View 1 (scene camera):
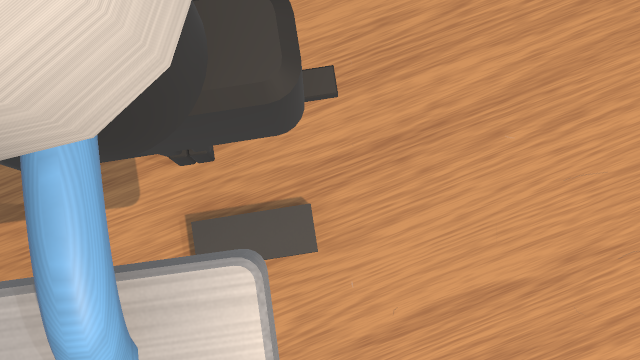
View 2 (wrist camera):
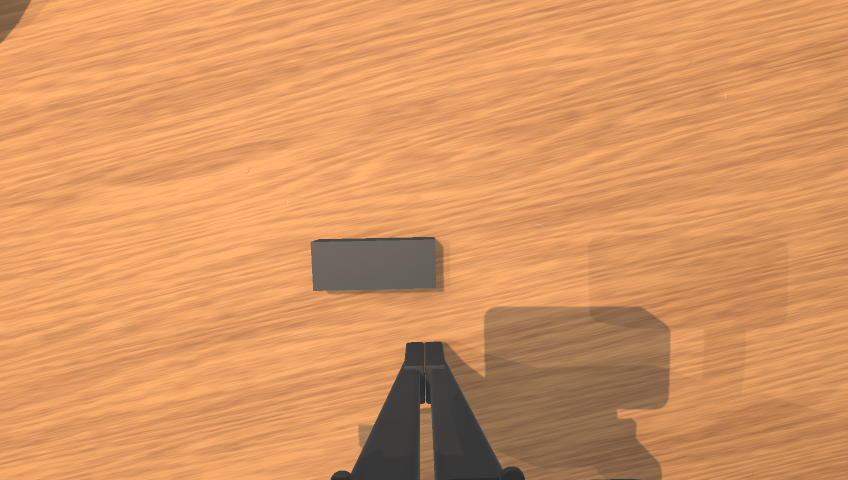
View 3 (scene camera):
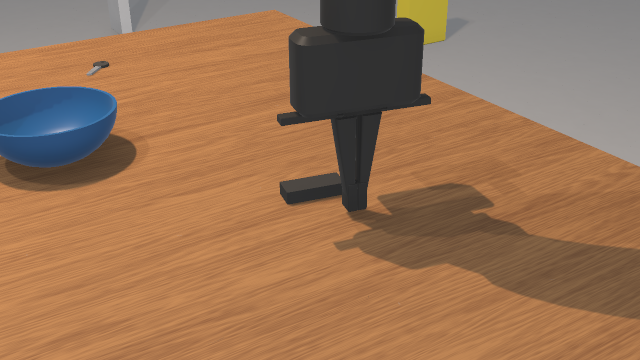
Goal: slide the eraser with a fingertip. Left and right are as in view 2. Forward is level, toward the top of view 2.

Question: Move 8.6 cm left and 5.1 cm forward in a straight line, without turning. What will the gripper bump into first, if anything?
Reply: The eraser
